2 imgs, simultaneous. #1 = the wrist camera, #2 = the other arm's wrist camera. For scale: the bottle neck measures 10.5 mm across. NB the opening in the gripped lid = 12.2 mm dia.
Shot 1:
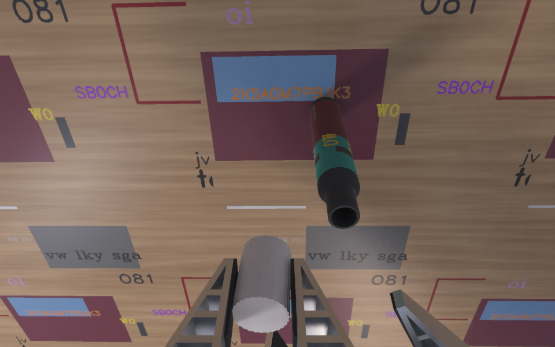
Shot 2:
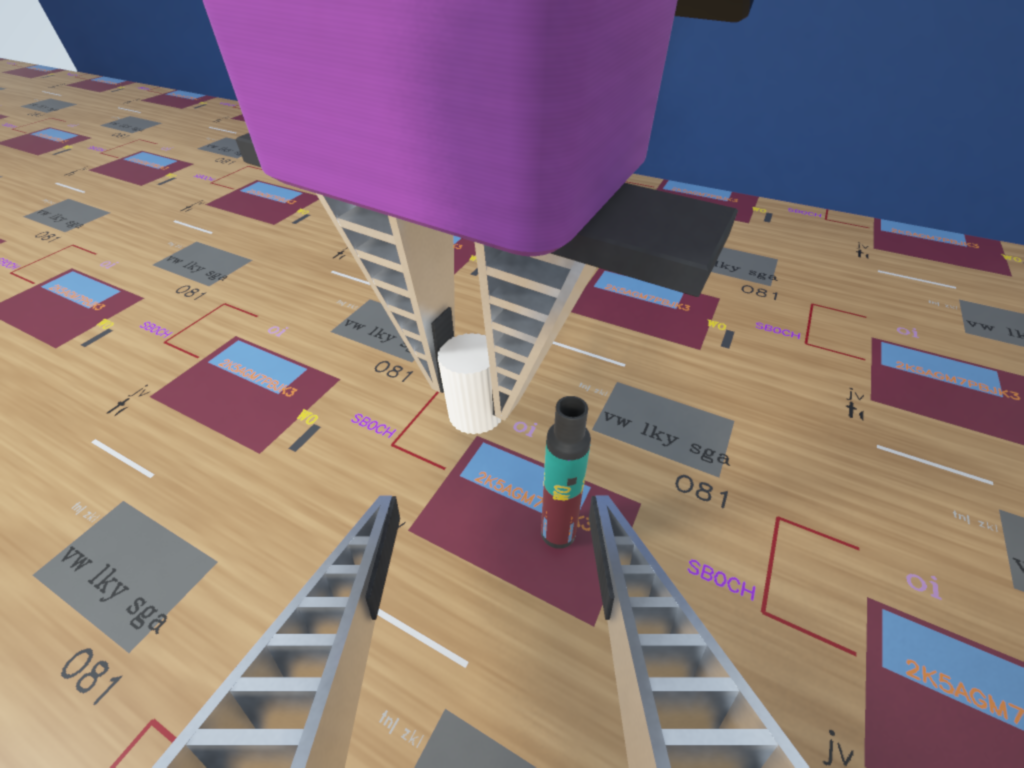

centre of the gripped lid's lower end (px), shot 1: [266, 253]
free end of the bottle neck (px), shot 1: [344, 217]
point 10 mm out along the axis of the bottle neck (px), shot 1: [348, 239]
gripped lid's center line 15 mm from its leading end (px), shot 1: [263, 287]
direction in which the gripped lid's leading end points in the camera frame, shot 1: [0.05, -0.56, 0.82]
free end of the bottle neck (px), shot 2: [572, 407]
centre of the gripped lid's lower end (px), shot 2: [476, 412]
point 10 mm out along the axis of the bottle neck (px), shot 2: [574, 385]
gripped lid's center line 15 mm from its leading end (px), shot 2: [472, 378]
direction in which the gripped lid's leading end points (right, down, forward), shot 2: [0.04, 0.71, 0.70]
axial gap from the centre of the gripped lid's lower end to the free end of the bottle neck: 0 mm
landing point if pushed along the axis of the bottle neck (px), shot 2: [476, 413]
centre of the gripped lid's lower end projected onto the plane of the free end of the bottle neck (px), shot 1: [267, 252]
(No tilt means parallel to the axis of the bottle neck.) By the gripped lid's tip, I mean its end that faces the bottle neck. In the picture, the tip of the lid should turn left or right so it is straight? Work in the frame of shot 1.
left
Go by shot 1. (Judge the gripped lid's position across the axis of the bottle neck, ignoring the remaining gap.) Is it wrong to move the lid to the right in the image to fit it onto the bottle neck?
No
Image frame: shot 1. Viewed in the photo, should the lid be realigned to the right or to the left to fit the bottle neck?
Right
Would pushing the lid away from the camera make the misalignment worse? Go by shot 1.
Yes
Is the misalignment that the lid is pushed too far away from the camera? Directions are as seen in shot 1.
Yes
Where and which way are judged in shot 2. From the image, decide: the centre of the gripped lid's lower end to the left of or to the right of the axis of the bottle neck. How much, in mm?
30 mm left
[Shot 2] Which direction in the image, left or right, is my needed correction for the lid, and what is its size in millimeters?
Right, 30 mm
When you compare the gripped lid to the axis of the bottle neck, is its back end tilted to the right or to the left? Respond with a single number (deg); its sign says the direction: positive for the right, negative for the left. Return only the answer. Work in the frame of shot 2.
-1
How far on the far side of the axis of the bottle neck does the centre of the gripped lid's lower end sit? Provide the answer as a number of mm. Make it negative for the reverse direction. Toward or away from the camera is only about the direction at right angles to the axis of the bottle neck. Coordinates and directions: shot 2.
-3
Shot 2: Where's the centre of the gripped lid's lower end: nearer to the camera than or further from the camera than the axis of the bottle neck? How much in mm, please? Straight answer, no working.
3 mm nearer
